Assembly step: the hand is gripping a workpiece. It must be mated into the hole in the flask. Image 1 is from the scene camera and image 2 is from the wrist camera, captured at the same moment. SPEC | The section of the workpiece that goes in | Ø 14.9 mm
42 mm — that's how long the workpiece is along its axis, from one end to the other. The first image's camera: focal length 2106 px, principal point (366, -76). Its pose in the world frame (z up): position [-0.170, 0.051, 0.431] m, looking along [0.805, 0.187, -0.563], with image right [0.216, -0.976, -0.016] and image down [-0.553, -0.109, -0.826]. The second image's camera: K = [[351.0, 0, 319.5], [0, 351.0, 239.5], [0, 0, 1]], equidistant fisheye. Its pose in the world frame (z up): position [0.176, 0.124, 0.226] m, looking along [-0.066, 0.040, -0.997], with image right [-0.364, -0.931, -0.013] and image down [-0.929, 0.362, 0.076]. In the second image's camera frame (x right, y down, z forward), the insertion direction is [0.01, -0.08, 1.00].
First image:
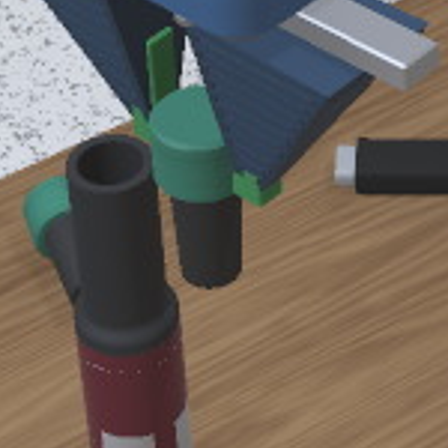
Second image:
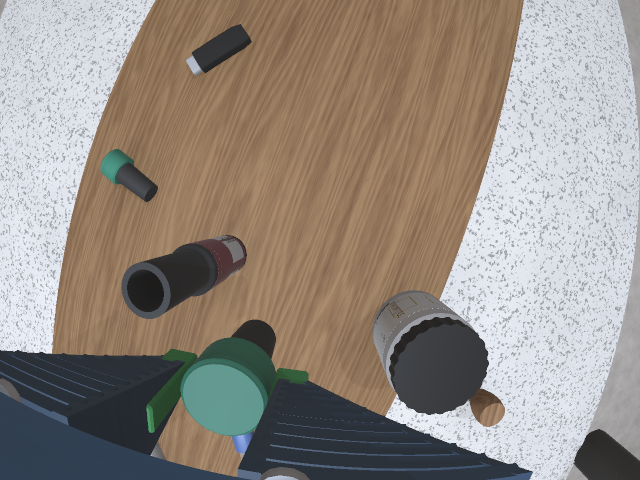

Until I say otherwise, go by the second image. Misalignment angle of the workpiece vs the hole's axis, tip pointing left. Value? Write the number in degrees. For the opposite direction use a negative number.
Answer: 0

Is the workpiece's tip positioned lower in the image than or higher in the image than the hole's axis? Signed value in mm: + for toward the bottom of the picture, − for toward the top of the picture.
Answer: 14.7

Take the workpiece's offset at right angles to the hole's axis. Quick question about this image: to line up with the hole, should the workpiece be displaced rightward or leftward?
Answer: It should be displaced leftward.
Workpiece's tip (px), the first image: (211, 267)
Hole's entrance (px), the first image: (110, 162)
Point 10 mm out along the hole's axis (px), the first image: (106, 129)
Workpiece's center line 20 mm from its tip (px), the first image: (206, 196)
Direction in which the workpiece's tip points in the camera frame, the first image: [0.02, 0.83, 0.56]
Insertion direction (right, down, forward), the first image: [0.02, 0.83, 0.56]
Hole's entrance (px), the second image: (145, 291)
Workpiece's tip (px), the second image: (256, 338)
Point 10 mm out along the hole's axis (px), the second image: (130, 297)
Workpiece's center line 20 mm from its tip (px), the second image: (243, 362)
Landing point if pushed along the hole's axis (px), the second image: (256, 338)
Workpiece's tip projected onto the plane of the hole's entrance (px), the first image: (211, 267)
